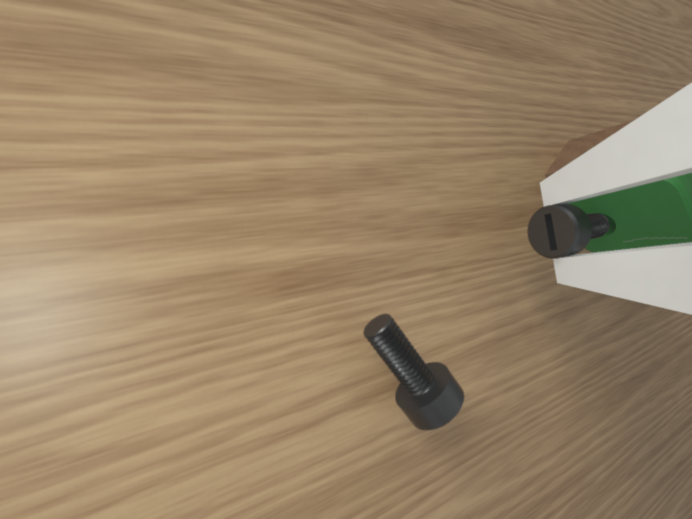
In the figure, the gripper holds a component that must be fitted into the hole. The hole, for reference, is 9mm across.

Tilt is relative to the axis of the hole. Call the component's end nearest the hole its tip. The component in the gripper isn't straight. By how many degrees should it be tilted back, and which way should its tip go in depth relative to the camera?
27°, tip toward the camera
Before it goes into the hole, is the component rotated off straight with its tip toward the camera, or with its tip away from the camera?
It's rotated with its tip away from the camera.
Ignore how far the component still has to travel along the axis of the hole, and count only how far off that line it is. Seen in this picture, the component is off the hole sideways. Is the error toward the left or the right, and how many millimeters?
Toward the left, 0.8 mm
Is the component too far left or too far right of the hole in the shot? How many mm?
Left, 0.8 mm
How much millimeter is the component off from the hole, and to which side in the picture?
0.8 mm to the left
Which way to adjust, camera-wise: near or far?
Far.
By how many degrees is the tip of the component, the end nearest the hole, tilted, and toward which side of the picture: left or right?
20° to the right
